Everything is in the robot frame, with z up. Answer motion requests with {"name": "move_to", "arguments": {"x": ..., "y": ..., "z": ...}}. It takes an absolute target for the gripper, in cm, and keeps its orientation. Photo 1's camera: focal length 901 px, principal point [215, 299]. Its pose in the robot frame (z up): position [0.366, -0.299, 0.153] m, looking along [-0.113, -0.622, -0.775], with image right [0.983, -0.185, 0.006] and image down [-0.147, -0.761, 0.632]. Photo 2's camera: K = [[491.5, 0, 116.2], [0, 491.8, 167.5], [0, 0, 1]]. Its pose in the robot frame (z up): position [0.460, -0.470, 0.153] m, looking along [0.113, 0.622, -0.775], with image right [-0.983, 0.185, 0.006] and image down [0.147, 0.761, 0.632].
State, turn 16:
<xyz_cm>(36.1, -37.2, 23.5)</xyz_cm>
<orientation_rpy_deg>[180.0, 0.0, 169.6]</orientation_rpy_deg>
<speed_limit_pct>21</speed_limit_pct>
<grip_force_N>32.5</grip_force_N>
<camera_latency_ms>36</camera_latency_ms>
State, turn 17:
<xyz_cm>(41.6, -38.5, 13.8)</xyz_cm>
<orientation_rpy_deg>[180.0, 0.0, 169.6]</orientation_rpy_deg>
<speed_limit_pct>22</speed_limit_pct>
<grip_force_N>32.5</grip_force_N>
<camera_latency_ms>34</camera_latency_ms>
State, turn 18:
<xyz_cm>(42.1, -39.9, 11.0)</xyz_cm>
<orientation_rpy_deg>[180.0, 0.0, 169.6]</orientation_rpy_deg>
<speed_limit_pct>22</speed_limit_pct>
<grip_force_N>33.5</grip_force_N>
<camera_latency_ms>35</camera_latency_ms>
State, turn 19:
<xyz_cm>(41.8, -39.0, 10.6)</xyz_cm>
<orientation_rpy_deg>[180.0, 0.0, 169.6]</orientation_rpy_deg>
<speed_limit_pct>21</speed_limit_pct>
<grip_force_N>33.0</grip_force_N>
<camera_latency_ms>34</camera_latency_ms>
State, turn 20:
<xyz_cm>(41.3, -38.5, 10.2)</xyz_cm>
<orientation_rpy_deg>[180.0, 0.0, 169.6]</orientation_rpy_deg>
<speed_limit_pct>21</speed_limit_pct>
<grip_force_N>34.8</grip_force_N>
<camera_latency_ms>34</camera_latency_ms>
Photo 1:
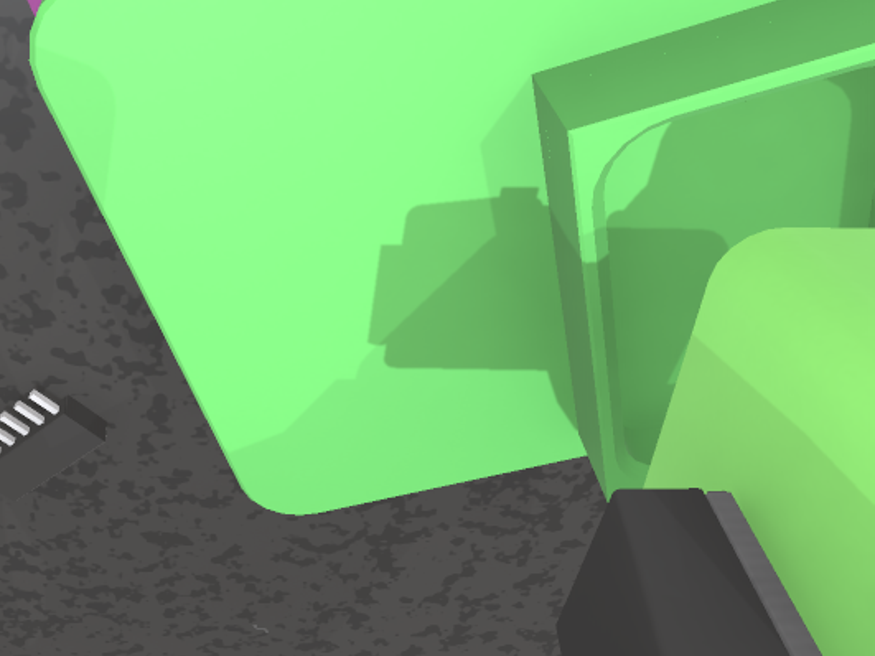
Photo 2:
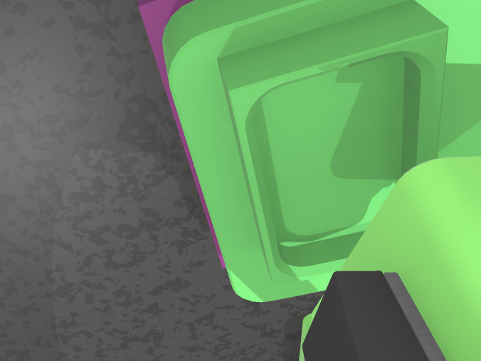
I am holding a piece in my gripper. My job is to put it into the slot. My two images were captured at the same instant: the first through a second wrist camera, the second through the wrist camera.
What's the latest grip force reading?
34.8 N

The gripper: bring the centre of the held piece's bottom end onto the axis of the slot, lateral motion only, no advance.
{"name": "move_to", "arguments": {"x": 42.0, "y": -38.4, "z": 10.2}}

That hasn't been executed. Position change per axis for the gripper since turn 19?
(-0.5, 0.5, -0.4)

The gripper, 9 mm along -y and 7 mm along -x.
{"name": "move_to", "arguments": {"x": 40.6, "y": -39.4, "z": 10.2}}
